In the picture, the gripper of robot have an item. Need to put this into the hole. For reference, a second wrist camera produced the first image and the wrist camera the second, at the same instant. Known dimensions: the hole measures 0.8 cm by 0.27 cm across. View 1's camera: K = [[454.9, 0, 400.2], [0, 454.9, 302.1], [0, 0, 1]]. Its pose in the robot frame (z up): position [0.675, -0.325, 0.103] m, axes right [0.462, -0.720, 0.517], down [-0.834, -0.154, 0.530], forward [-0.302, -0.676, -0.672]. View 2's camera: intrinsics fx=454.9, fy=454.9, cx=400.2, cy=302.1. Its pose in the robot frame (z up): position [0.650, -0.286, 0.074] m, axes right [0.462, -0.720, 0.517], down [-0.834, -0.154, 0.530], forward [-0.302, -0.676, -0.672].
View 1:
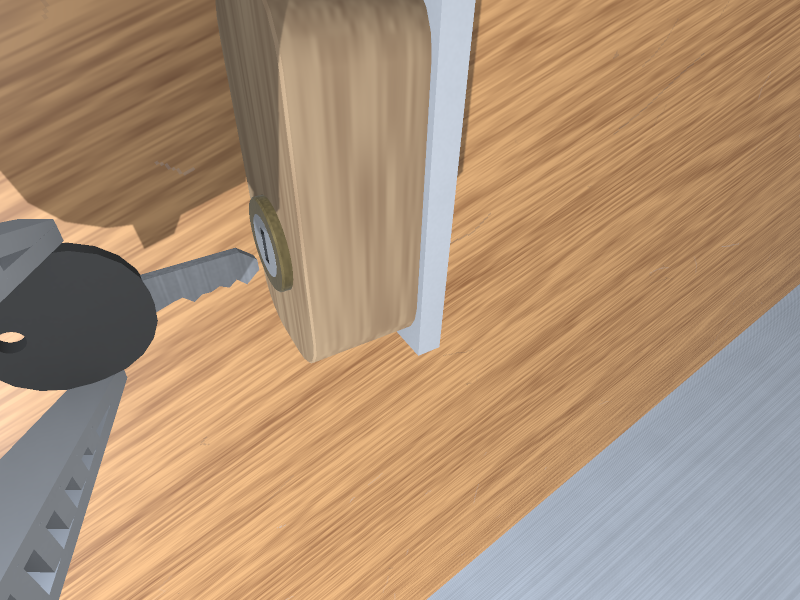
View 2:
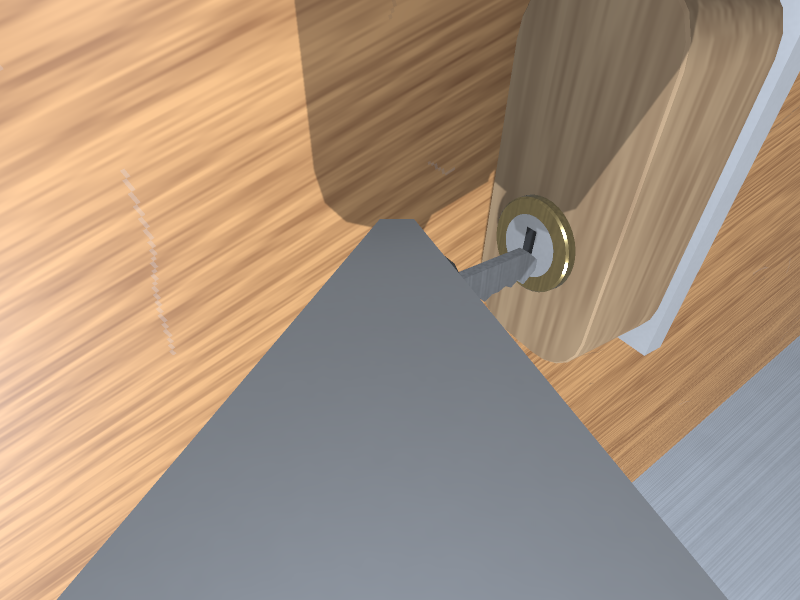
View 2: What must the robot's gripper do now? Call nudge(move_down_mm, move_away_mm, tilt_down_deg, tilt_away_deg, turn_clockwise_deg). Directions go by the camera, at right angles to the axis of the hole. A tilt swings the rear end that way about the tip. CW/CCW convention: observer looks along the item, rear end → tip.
nudge(-3.4, 3.2, -3, 2, 2)
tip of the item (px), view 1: (256, 262)
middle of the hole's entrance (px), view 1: (264, 246)
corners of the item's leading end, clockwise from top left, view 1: (253, 254), (257, 259), (259, 269), (255, 264)
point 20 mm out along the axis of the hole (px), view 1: (162, 271)
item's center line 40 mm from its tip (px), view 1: (15, 335)
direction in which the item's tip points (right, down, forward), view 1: [0.83, -0.34, 0.45]
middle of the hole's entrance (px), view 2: (528, 246)
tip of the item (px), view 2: (532, 262)
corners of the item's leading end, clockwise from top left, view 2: (528, 254), (537, 259), (535, 269), (526, 264)
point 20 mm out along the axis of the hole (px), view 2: (451, 271)
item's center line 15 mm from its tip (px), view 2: (475, 286)
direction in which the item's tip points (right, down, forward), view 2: [0.83, -0.34, 0.45]
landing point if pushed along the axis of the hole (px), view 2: (543, 257)
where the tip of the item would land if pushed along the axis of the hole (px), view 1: (272, 257)
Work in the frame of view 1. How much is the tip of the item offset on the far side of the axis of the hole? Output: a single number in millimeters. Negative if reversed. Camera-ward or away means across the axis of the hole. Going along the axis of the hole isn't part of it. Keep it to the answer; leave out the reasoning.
-3.8
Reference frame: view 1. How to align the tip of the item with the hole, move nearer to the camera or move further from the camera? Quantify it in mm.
further, 3.8 mm
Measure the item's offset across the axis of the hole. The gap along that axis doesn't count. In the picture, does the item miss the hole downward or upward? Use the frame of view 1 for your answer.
It misses downward in the picture.
